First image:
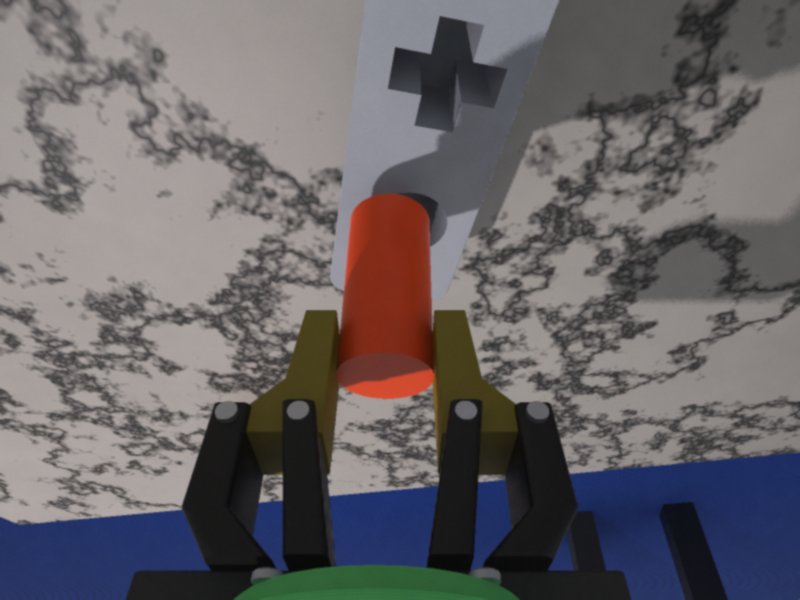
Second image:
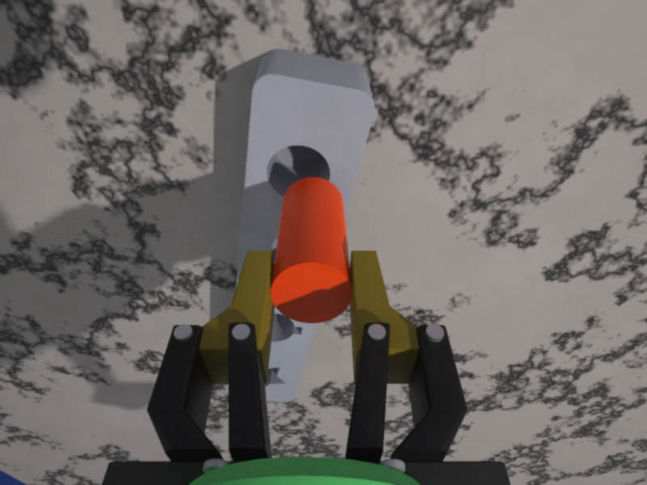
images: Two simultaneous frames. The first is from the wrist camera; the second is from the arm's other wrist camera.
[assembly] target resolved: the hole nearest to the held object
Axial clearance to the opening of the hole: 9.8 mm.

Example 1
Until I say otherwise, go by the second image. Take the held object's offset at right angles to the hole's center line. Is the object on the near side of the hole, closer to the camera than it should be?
No

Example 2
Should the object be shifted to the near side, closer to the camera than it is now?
Yes

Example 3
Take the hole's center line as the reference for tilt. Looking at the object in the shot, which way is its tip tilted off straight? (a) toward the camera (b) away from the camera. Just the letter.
b

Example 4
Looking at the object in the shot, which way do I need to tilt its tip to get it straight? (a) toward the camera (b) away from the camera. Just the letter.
a
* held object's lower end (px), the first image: (389, 223)
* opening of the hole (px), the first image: (408, 224)
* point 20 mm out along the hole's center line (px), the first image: (408, 265)
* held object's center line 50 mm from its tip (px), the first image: (385, 361)
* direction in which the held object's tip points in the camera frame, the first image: [0.01, -0.81, 0.59]
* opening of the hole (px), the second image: (298, 174)
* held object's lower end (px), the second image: (313, 204)
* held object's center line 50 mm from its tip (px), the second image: (311, 284)
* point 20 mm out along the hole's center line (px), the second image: (296, 201)
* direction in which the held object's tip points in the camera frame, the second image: [-0.01, -0.58, 0.81]
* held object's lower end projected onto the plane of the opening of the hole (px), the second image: (313, 191)
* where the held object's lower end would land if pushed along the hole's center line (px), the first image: (390, 203)

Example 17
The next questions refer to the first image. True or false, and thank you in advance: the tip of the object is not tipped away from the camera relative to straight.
True

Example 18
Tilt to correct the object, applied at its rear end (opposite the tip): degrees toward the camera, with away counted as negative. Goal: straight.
5°
